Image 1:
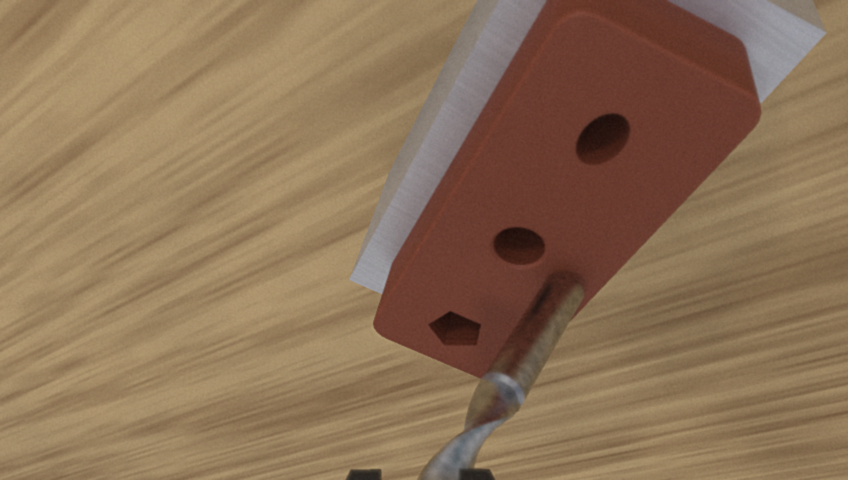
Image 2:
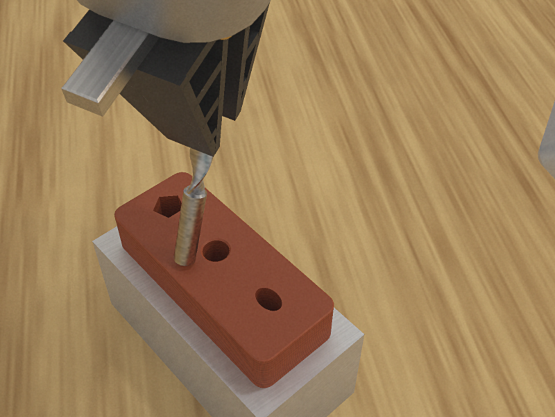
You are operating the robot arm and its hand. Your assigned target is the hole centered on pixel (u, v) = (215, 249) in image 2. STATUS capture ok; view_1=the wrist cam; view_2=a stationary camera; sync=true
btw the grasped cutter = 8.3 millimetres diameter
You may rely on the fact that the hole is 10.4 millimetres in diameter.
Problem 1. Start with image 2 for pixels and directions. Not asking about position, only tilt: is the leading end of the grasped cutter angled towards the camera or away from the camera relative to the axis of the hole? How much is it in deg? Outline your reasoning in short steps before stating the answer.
Leading end at [184, 260]
30 mm back along its center line: [195, 194]
If it were straight, that would be at [175, 207]
The difference has a component of 13.8 px away from the camera
At about 2.11 px/mm, that's 13.8 / 2.11 = 6.5 mm
Its rear end leans asin(6.5 / 30) = 13° that way, so its leading end points towards the camera
Answer: 13° towards
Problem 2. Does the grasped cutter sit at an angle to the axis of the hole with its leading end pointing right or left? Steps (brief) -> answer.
Leading end at [184, 260]
30 mm back along its center line: [195, 194]
If it were straight, that would be at [175, 207]
The difference has a component of 20.5 px right
At about 2.89 px/mm, that's 20.5 / 2.89 = 7.1 mm
Its rear end leans asin(7.1 / 30) = 14° that way, so its leading end points left
Answer: Left
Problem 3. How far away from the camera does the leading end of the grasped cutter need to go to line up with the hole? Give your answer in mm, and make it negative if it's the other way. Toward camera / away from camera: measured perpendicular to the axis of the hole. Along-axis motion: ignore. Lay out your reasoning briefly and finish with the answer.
Image 2: leading end at [184, 260], hole at [215, 249]
Image 1: leading end at [565, 287], hole at [518, 248]
Let g be the gap along the axis, d the offset away from image 2's camera, and s the offset to the right in image 2
s ≈ -12.3 mm
In image 2 it looks -2.7 mm out along the axis: 0.62 g + 0.78 d + 0.03 s = -2.7
In image 1 it looks 10.5 mm across the axis (right is positive): -0.81 d - 0.58 s = 10.5
Solving: g = 1.5 mm, d = -4.2 mm
Answer: 4.2
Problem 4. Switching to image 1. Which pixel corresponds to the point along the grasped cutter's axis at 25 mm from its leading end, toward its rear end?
[516, 368]
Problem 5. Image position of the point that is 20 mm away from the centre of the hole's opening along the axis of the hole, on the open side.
[507, 323]
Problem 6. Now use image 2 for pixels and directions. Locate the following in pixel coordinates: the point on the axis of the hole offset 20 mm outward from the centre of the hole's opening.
[212, 215]
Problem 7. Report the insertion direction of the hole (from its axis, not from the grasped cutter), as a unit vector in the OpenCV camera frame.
[0.00, 0.67, 0.75]
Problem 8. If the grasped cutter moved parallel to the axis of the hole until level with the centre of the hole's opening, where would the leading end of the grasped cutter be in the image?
[184, 262]
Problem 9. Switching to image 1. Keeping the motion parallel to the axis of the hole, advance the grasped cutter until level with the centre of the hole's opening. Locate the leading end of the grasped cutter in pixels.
[565, 282]
